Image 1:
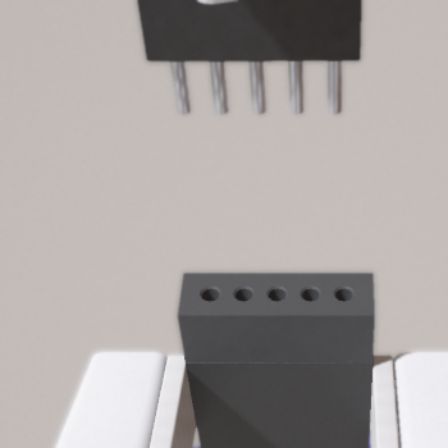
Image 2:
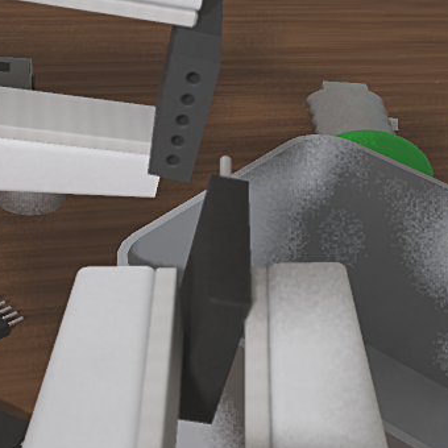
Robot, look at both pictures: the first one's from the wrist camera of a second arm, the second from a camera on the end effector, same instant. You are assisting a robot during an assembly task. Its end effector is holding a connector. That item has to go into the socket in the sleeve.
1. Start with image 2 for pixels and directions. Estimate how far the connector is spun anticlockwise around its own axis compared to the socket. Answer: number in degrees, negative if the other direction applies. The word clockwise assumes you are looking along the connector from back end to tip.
0
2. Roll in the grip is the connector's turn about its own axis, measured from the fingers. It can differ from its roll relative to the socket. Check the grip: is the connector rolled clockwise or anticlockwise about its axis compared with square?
clockwise
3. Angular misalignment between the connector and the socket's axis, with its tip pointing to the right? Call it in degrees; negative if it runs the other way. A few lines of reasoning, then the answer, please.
Tip at (213, 205)
20 mm back along its center line: (211, 313)
If it were straight, that would be at (209, 313)
The difference has a component of 2.0 px to the right
At about 9.02 px/mm, that's 2.0 / 9.02 = 0.2 mm
Its back end leans asin(0.2 / 20) = 1° that way, so its tip points to the left
=> -1
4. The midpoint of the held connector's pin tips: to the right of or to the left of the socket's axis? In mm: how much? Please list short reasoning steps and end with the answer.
Tip at (213, 205), socket at (182, 121)
Gap along the axis ≈ 19.5 mm
Pushed straight in, it lands at (216, 122)
Its miss has a component of 33.5 px to the right
Scale that way ≈ 7.1 px/mm
Offset = 33.5 / 7.1 = 4.7 mm
=> right, 4.7 mm
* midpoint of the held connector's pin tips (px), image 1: (259, 110)
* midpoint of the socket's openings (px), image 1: (277, 293)
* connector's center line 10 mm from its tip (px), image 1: (252, 11)
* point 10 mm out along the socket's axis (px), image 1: (272, 221)
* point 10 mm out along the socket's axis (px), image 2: (179, 161)
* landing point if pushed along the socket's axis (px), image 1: (269, 263)
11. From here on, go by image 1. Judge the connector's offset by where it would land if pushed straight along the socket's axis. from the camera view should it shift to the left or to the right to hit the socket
to the right
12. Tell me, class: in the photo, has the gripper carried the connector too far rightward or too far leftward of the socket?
It has carried it too far leftward.
